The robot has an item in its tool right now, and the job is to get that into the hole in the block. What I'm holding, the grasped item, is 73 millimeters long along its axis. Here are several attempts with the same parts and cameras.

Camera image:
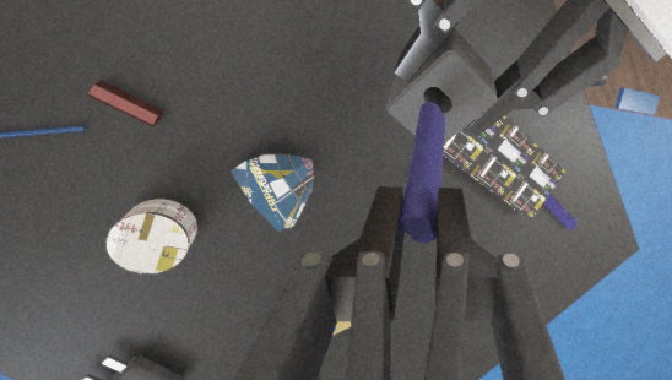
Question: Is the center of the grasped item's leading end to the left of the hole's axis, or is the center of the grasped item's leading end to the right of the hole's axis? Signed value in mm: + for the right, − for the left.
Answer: -1.8
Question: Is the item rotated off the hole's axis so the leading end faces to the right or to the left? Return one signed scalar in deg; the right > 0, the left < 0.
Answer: +1
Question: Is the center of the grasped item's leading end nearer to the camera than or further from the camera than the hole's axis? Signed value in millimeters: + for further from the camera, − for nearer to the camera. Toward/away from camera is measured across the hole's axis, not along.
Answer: +4.1
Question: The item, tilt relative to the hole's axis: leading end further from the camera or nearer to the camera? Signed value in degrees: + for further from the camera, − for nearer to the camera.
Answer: -1
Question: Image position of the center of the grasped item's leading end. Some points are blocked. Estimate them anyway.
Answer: (433, 114)
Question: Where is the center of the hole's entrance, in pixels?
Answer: (437, 100)
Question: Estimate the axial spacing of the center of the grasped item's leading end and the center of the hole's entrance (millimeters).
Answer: 6.8 mm

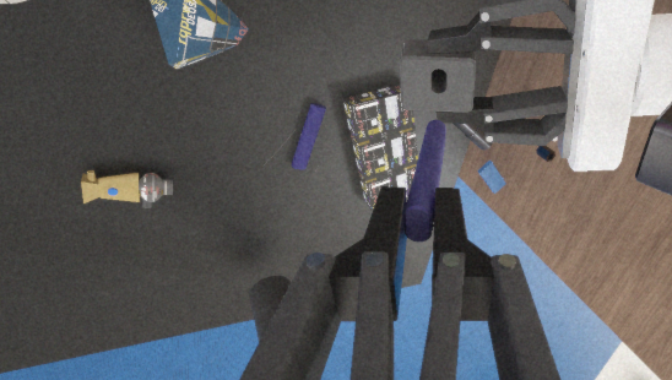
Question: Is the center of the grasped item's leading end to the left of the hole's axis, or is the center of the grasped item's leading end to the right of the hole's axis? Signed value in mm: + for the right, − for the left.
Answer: 0.0
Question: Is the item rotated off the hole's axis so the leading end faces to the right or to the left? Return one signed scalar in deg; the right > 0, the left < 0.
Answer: +4
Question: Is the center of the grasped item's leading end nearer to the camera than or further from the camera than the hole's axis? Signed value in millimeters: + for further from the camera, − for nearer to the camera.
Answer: +2.2
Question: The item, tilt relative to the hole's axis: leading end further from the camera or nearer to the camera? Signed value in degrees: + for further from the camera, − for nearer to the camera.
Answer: +5
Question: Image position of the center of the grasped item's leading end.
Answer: (436, 133)
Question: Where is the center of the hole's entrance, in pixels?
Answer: (438, 81)
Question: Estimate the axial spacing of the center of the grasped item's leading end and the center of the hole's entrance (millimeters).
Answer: 59.6 mm

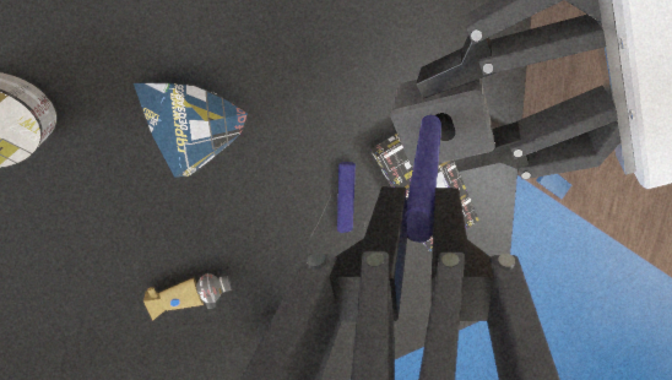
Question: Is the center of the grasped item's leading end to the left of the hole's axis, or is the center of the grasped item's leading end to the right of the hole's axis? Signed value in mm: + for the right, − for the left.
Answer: -6.1
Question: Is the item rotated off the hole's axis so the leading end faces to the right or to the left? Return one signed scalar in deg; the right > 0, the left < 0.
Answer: +1
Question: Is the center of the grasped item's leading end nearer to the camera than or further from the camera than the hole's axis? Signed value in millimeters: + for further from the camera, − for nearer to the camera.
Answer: +0.9
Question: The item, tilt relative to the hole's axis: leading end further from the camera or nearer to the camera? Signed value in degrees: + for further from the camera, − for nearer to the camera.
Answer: +3
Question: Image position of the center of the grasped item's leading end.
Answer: (431, 128)
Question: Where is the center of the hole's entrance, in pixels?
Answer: (443, 127)
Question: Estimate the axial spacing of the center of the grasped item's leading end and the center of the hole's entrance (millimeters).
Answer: 0.5 mm

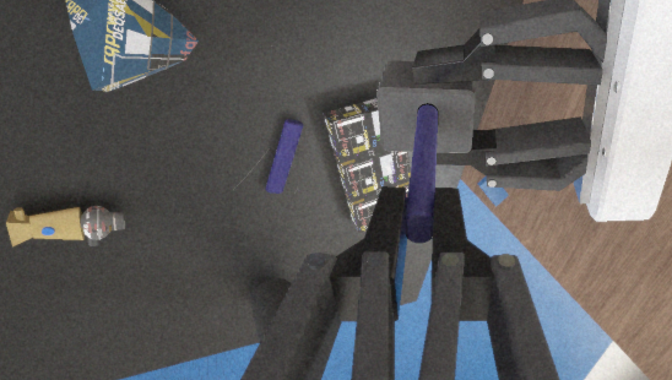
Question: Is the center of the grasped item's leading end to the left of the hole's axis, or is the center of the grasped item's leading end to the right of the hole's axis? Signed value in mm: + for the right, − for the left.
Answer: 0.0
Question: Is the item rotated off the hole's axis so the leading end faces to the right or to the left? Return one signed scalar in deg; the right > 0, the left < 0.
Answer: 0
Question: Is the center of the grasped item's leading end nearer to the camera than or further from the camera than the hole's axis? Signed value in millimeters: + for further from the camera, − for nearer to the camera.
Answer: 0.0
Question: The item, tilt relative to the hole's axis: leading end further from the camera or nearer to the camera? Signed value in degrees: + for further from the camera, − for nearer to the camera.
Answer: 0
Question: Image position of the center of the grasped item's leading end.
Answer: (427, 118)
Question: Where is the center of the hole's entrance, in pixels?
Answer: (427, 118)
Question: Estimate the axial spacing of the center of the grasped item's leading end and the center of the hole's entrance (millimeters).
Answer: 0.2 mm

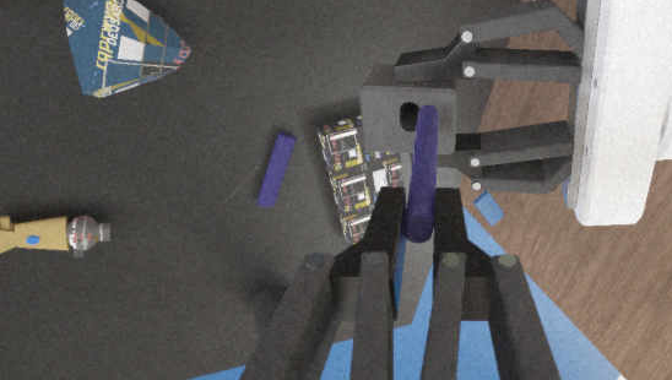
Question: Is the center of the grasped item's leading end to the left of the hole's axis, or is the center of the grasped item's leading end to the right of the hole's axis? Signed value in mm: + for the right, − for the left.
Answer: +8.2
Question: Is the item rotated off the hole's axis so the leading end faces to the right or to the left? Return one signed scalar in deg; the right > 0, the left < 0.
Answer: -1
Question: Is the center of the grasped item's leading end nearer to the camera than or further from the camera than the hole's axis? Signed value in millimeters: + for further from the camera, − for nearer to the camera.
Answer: -1.8
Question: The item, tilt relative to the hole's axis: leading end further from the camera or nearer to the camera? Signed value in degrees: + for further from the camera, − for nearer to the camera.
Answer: -4
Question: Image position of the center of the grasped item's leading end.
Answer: (427, 118)
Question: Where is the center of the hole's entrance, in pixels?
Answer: (410, 117)
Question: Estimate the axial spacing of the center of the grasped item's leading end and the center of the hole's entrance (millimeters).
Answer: 1.4 mm

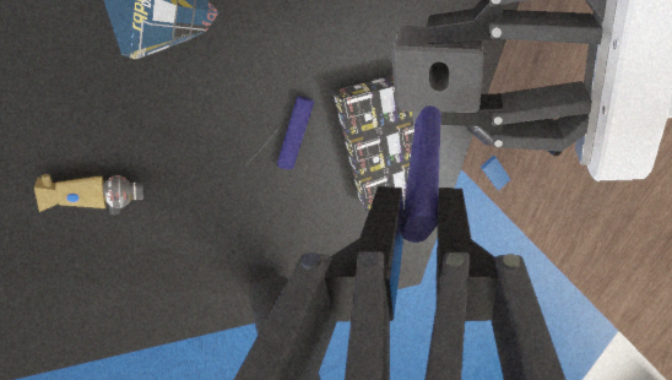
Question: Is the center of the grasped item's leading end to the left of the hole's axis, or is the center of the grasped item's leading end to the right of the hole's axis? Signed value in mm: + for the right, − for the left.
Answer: -4.3
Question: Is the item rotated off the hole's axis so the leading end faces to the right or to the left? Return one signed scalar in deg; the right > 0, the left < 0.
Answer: 0
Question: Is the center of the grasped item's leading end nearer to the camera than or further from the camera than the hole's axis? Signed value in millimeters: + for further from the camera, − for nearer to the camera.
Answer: +10.4
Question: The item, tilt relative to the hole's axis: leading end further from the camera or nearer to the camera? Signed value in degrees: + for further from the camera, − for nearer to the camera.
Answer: 0
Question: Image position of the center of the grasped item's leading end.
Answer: (427, 118)
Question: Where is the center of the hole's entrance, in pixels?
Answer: (439, 76)
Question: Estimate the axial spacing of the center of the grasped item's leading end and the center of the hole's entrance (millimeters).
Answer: 24.4 mm

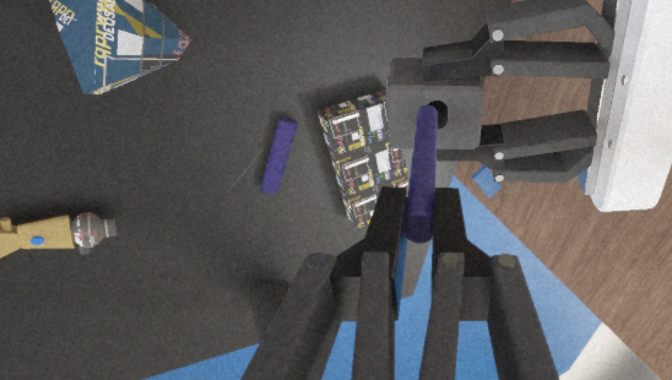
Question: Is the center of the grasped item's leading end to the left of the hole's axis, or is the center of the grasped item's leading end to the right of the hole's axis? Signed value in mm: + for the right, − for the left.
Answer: -4.4
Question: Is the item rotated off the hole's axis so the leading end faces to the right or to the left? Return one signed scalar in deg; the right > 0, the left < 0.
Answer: +3
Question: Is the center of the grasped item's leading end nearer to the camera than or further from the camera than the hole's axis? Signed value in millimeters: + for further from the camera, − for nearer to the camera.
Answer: +1.2
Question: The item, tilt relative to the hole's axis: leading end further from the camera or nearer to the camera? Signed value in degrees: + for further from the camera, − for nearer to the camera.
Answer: +1
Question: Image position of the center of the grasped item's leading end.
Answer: (427, 118)
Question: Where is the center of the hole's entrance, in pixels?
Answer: (437, 115)
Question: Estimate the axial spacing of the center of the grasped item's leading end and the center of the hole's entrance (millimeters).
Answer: 0.6 mm

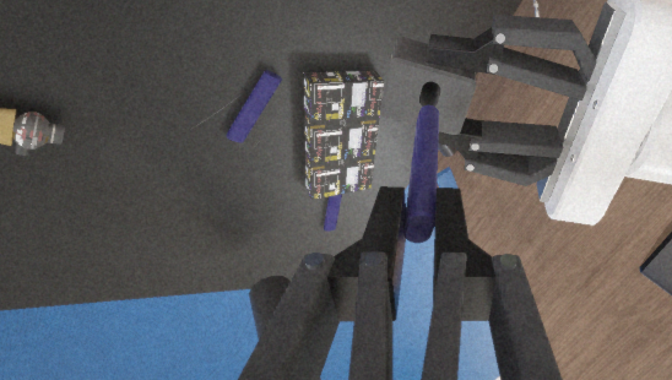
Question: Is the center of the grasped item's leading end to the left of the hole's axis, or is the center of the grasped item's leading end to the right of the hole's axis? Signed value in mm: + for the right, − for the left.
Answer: -0.2
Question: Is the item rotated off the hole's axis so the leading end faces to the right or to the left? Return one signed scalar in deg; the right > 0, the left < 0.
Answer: 0
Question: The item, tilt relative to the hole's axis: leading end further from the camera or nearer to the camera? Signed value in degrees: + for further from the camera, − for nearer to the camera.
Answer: 0
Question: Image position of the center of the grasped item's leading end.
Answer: (427, 118)
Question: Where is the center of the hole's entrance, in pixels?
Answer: (429, 95)
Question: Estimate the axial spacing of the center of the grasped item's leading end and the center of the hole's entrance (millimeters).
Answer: 23.8 mm
